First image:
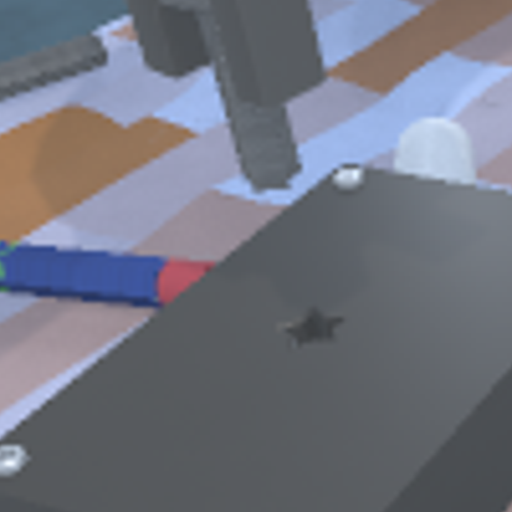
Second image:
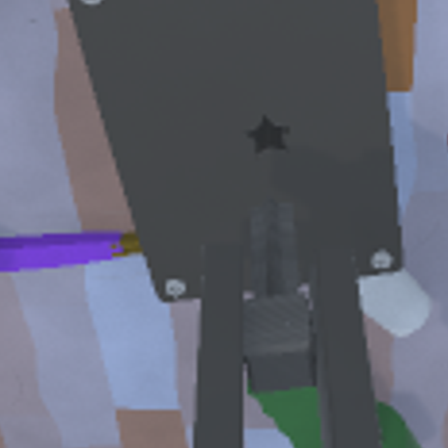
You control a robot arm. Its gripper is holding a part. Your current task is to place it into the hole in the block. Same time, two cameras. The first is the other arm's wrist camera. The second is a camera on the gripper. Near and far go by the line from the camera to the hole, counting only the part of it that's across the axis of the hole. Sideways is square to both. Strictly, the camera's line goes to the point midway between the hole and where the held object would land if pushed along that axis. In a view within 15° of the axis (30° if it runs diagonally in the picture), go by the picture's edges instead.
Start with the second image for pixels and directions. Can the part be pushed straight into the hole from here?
Yes. It's lined up and straight, so slide it straight in.
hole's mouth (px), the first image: x=313, y=327
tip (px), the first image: x=273, y=180
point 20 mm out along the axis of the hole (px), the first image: x=284, y=220
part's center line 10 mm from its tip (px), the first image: x=257, y=120
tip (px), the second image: x=272, y=211
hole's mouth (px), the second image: x=268, y=137
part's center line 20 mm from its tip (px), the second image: x=276, y=279
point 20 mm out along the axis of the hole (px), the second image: x=271, y=190
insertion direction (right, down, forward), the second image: [0.00, -0.46, 0.89]
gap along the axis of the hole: 26.9 mm
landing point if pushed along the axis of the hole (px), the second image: x=268, y=137
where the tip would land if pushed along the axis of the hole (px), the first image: x=313, y=327
